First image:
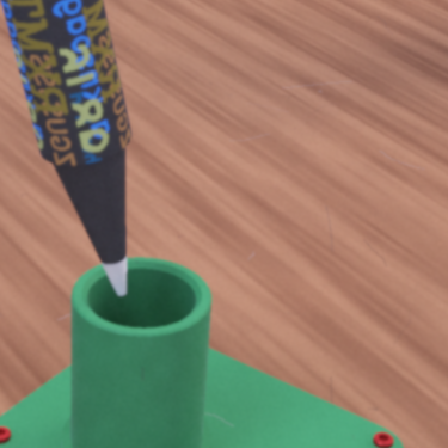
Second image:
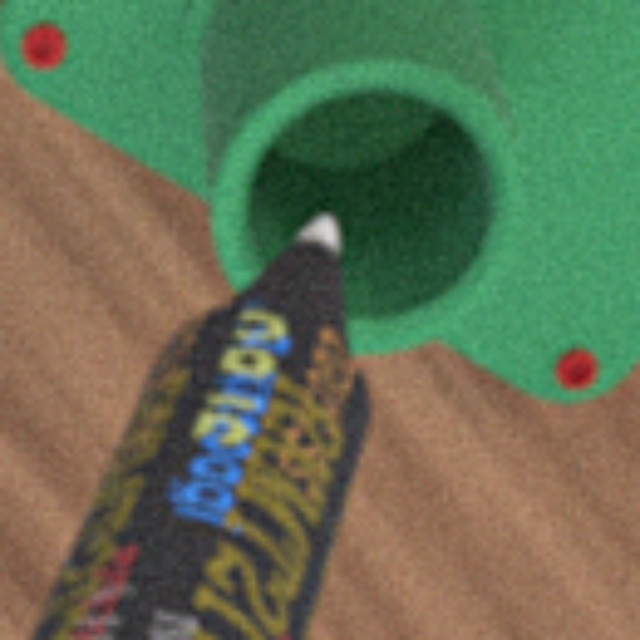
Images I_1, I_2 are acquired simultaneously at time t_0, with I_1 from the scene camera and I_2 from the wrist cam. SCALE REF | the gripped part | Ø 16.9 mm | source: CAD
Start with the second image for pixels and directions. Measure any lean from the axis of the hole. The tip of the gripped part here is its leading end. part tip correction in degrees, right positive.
-12
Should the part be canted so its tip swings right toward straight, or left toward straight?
Left
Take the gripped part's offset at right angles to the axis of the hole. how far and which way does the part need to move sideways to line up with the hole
4 mm right
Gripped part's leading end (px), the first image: [121, 293]
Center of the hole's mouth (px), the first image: [142, 293]
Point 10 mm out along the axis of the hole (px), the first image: [143, 249]
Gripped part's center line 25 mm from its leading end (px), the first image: [95, 181]
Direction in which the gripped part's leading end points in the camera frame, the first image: [0.15, 0.86, 0.49]
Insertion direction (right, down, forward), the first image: [-0.07, 0.87, 0.49]
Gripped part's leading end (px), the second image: [325, 225]
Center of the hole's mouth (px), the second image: [371, 213]
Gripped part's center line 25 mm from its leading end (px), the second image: [277, 356]
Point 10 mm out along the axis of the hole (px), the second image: [381, 263]
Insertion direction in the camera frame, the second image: [0.00, -0.53, 0.85]
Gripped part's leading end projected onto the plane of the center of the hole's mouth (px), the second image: [325, 223]
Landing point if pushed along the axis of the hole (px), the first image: [121, 294]
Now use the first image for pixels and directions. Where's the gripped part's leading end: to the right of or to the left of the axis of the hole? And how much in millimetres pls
4 mm left
